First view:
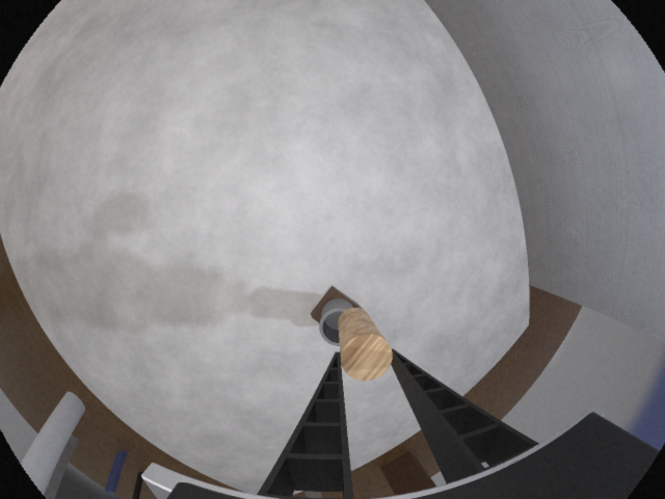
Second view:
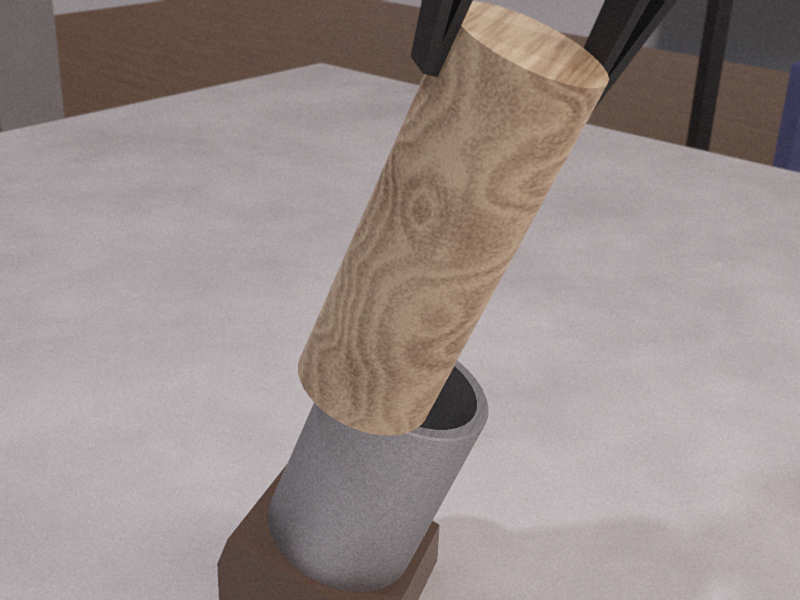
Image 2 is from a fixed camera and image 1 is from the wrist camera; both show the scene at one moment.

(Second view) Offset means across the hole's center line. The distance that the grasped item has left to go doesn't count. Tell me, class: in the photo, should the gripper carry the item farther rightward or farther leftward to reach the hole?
It should carry it farther rightward.
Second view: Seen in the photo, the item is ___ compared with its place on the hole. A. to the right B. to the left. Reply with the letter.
B
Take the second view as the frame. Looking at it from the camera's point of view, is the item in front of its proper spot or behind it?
front
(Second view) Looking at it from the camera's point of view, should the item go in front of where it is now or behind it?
behind
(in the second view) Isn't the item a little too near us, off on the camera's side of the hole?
Yes
